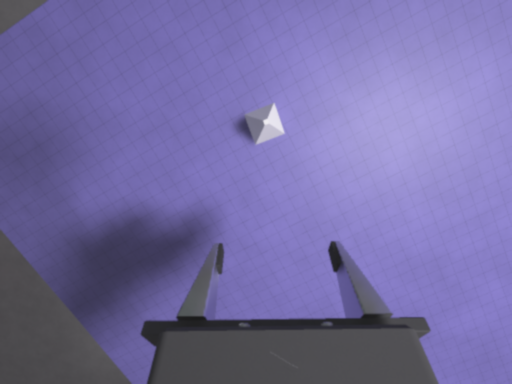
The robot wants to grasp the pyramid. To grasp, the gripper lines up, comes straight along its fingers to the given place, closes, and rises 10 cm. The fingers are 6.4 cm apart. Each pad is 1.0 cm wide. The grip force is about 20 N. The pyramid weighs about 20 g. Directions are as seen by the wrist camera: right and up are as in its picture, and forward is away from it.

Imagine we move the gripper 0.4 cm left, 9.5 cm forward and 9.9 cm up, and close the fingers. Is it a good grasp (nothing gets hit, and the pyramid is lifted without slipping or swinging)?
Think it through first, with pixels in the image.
Open fingertips: (233, 127) and (296, 126)
Their height above the table: 2.7 cm
Way in: clear.
The fingers overlap it by 1.3 cm from their tips.
Width at the pads: 1.9 cm
Once gripped, the pads press on it about 25° from head-on.
Weight: about 20 g
Center of mass: (265, 123)
The pads can hold that.
Answer: Yes

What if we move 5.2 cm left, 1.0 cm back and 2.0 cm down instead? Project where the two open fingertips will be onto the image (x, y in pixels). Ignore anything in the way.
(129, 286) and (241, 285)

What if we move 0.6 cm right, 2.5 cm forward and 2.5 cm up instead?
(237, 204) and (326, 202)

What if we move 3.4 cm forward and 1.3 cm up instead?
(229, 219) and (315, 217)
